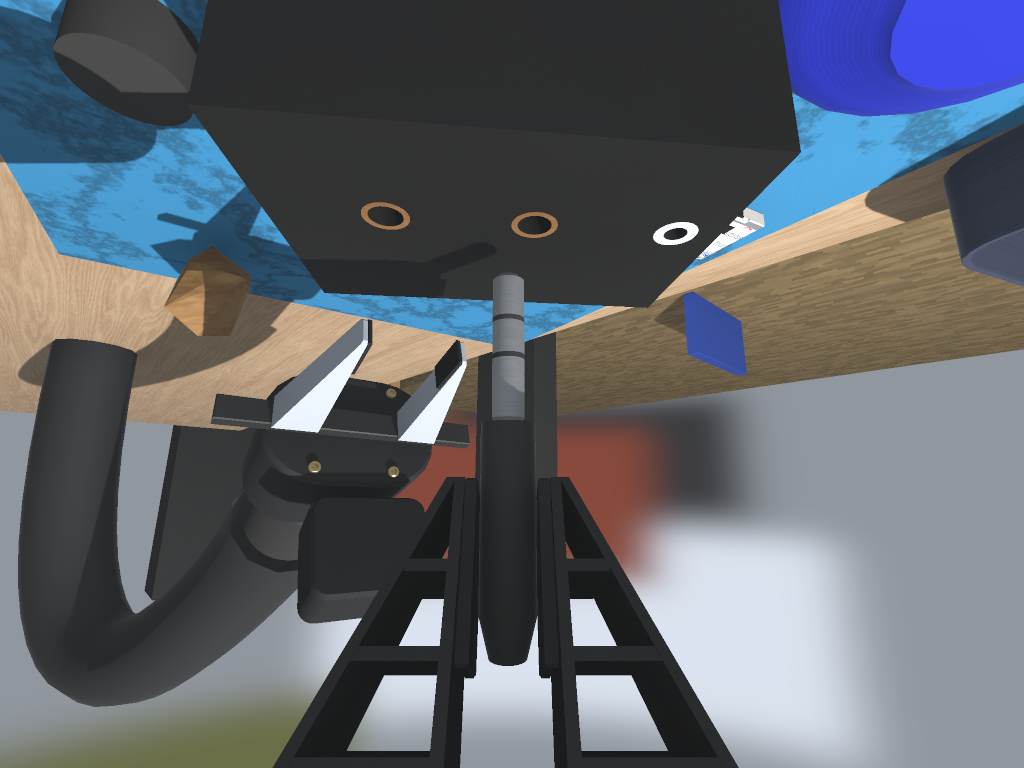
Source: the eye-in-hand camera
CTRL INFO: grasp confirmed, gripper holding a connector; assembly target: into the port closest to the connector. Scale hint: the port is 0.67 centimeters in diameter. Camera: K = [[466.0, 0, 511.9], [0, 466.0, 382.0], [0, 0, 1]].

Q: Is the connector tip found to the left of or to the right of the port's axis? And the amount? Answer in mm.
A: left, 5.2 mm

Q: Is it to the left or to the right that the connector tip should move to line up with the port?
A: right

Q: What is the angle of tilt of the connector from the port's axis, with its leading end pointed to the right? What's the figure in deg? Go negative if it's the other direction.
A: -0.5

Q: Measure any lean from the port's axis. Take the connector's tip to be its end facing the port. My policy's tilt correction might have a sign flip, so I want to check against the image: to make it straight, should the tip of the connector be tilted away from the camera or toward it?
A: The tip should be tilted away from the camera.

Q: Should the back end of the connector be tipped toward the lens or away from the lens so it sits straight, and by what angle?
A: Toward the lens, 1.5°

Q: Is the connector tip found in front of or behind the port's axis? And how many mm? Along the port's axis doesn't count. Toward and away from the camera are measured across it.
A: behind, 5.8 mm

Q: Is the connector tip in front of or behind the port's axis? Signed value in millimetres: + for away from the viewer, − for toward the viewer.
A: 5.8

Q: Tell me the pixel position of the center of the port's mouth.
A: (534, 225)

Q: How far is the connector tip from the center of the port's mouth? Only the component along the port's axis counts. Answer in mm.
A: 8.2 mm

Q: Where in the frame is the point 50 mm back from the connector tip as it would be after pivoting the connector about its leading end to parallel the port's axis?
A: (505, 532)

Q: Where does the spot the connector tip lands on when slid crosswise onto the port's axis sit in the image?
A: (534, 263)
